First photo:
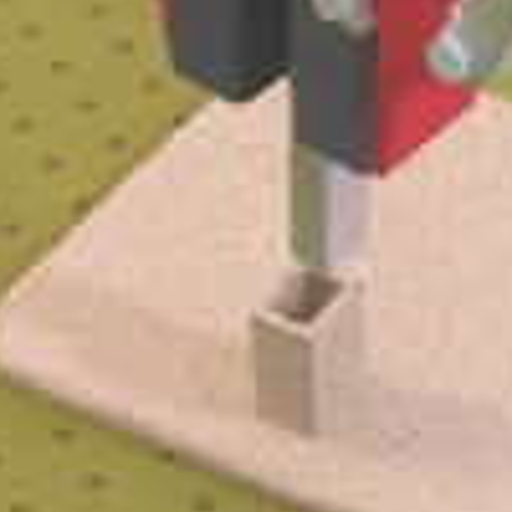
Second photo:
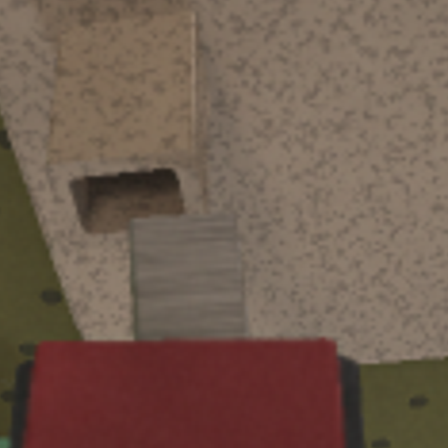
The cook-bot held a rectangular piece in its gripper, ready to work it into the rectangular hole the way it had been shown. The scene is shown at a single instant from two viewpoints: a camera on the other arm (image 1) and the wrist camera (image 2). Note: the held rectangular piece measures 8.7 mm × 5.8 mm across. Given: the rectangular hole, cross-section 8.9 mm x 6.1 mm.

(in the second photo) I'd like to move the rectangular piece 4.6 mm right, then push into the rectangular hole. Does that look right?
No. That move goes the wrong way. Tilt the rectangular piece's rear end 4 degrees left, pivoting on its tip. Roll it 7 degrees counterclockwise, as seen from its rear end. Shift the rectangular piece 4.6 mm left. Then guide it straight in.
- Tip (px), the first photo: [329, 248]
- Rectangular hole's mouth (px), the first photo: [305, 296]
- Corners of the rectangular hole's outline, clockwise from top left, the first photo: [304, 266], [347, 283], [307, 327], [264, 309]
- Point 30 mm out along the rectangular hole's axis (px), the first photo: [292, 97]
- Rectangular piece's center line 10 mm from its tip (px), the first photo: [329, 180]
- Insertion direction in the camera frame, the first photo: [-0.04, 0.69, 0.72]
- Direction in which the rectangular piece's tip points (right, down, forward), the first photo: [-0.08, 0.73, 0.67]
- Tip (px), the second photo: [184, 243]
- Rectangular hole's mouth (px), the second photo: [128, 202]
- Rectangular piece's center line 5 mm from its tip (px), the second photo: [187, 289]
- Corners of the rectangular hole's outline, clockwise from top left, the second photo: [66, 178], [176, 167], [188, 225], [84, 235]
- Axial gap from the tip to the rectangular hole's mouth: 4.6 mm
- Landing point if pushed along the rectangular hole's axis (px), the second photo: [185, 203]
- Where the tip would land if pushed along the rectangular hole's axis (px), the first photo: [331, 276]
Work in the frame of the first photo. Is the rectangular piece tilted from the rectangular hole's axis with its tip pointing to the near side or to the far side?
Near side
